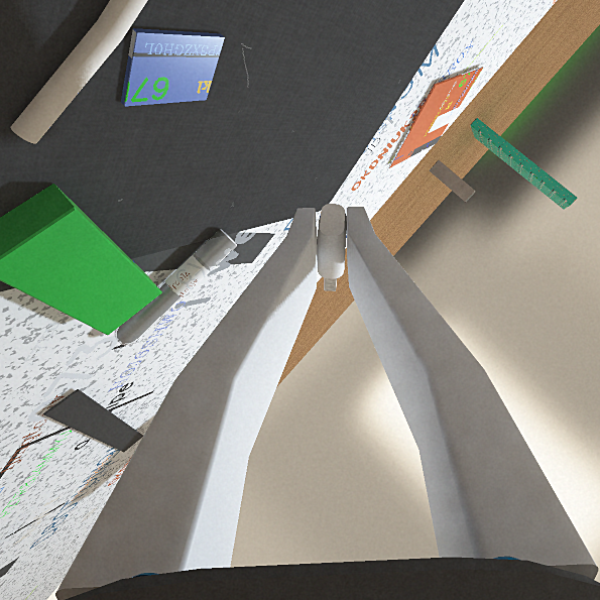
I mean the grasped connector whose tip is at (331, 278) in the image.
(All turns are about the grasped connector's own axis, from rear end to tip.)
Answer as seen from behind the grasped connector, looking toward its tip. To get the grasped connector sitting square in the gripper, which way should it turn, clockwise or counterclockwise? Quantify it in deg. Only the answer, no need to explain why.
counterclockwise, 4.6 degrees
